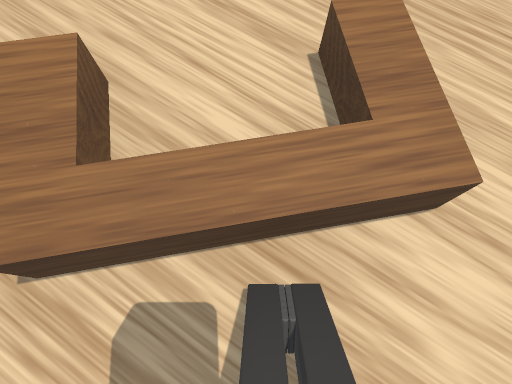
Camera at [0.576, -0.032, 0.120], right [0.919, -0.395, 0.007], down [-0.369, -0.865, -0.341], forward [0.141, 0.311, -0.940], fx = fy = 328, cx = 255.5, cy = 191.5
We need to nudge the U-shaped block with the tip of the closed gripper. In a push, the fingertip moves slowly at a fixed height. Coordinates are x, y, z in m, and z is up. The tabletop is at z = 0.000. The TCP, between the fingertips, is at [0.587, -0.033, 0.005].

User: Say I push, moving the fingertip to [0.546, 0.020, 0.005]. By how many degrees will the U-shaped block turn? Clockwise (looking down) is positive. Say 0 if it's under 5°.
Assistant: 15
